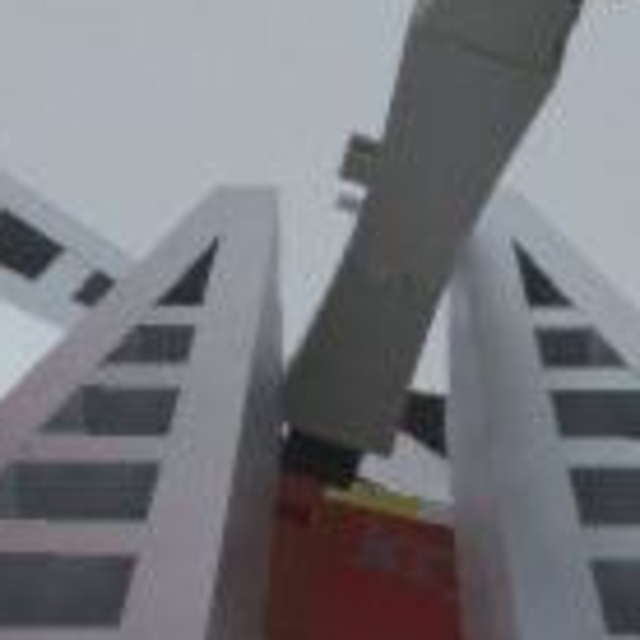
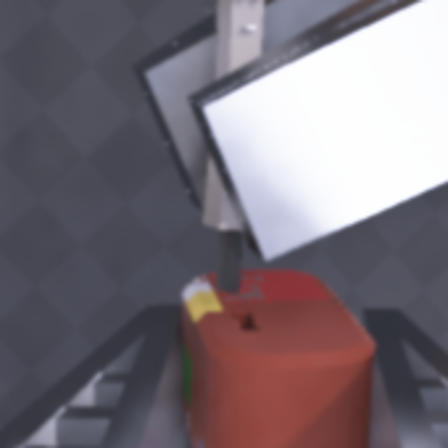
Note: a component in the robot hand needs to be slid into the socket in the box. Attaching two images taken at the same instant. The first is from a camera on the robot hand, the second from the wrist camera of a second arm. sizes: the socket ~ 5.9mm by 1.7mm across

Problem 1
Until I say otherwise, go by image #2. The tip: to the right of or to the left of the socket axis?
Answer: Left
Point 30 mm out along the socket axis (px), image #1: (290,173)
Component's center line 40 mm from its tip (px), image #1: (476,62)
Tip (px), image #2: (227,291)
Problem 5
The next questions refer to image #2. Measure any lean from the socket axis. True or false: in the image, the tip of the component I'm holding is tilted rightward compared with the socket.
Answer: False
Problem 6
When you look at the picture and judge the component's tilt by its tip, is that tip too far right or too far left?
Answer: The tip is too far left.
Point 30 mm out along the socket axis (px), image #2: (252,21)
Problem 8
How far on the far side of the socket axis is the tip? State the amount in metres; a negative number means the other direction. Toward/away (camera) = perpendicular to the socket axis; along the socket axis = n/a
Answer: 0.0022
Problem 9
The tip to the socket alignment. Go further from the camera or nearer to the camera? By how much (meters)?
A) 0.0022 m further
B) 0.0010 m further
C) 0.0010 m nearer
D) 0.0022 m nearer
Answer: D
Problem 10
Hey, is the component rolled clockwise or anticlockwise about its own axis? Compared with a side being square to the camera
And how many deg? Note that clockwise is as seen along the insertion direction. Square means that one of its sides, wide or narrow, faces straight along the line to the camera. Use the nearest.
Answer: Anticlockwise, 13.2°
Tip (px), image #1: (313,473)
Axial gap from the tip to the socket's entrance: 0.0024 m
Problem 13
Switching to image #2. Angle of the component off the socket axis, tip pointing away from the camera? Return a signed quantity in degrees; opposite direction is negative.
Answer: -12.1
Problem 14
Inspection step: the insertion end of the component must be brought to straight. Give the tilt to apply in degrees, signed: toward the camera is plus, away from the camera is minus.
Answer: -12.1°
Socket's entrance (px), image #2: (245,320)
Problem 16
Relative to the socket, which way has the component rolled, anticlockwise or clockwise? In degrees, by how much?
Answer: Anticlockwise, 2.5°
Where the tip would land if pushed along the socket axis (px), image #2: (227,313)
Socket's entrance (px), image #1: (271,504)
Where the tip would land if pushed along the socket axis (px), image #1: (311,497)
